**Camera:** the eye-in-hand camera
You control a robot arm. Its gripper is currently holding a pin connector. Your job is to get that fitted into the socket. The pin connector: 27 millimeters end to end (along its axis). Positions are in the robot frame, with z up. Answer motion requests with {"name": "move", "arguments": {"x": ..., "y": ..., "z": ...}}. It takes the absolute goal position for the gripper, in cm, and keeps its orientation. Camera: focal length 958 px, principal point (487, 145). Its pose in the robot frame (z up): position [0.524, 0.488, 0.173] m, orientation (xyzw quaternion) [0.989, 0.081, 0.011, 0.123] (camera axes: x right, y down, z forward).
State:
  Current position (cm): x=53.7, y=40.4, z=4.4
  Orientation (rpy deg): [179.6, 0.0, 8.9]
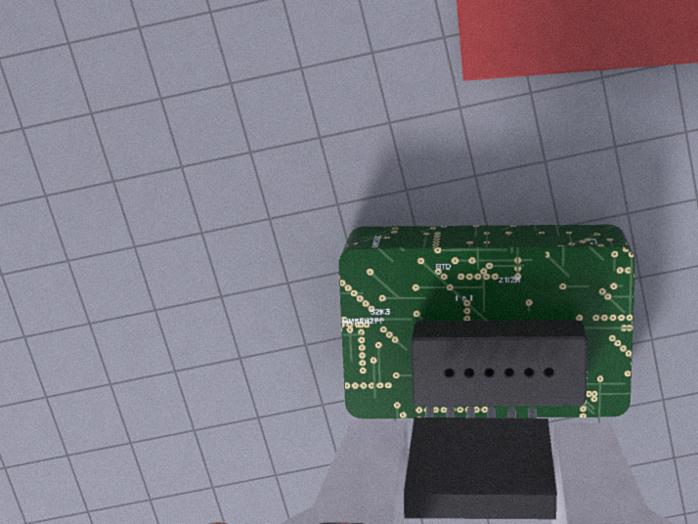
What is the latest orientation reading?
[179.6, 0.0, 8.9]
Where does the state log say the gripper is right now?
x=53.7, y=40.4, z=4.4
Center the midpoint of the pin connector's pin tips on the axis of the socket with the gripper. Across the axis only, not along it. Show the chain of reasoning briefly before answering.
Now at x=53.7, y=40.4, z=4.4
Move by x=0.3, y=0.4, z=0.0
x: 53.7 + 0.3 = 54.0
y: 40.4 + 0.4 = 40.8
z: 4.4 + 0.0 = 4.4
Answer: {"name": "move", "arguments": {"x": 54.0, "y": 40.8, "z": 4.4}}
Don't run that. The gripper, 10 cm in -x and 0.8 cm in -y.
{"name": "move", "arguments": {"x": 43.7, "y": 39.6, "z": 4.4}}
